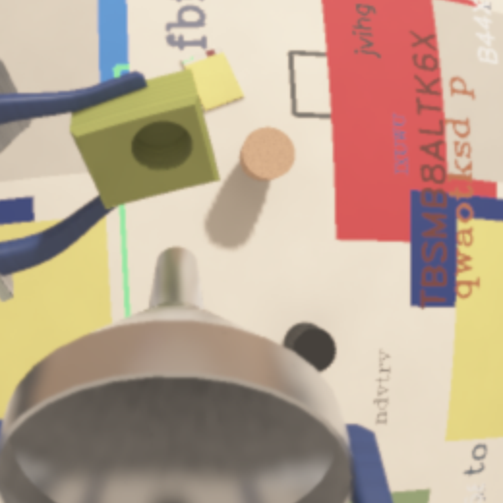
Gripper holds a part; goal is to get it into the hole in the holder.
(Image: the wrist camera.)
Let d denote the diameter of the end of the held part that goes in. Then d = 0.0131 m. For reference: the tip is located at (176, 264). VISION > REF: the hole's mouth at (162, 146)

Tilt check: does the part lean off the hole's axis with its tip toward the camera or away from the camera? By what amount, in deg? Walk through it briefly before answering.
If it were straight, the part would be seen about 45° from end-on
It's seen about 33° from end-on
Its rear end leans 45 - 33 = 12° toward the camera, so its tip points away from the camera
So: 12 deg away

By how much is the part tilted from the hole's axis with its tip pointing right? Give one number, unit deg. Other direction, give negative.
4
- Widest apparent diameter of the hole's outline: 62 px
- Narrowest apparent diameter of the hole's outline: 50 px
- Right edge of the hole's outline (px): (192, 143)
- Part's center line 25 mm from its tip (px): (175, 327)
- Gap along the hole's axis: 56.2 mm
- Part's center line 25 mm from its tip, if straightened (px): (186, 343)
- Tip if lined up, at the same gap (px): (176, 267)
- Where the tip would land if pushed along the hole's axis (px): (162, 144)
